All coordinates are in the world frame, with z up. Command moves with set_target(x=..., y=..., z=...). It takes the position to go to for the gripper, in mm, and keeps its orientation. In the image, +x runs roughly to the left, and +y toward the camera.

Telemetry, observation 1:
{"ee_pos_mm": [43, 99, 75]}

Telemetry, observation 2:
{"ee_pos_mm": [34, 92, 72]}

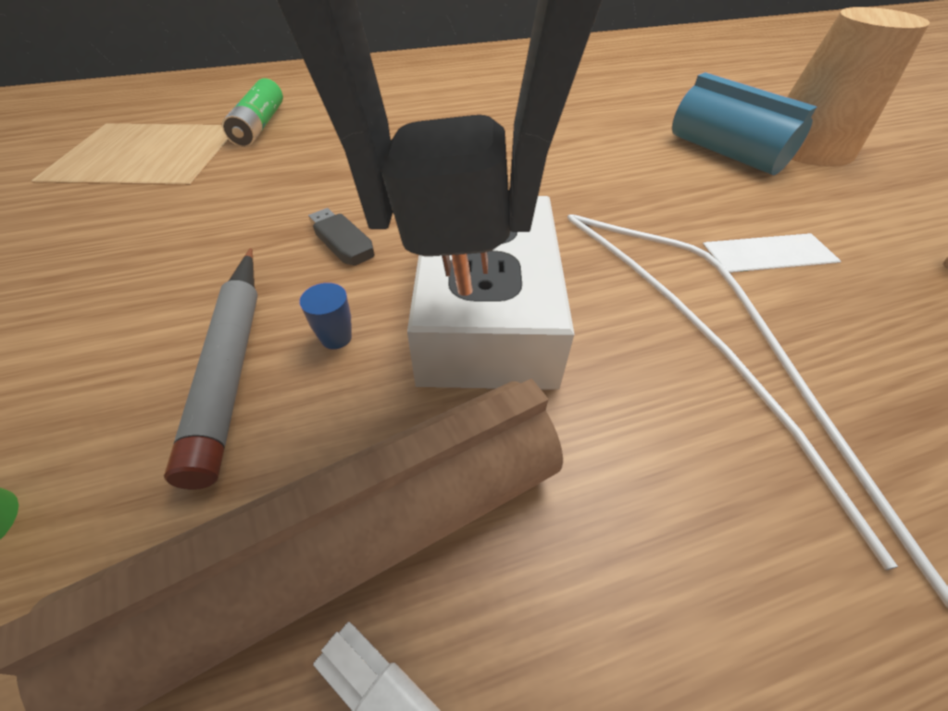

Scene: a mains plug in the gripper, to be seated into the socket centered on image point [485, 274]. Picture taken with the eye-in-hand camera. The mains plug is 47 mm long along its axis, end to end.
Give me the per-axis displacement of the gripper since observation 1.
[-9, -7, -3]
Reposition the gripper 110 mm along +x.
set_target(x=144, y=92, z=72)
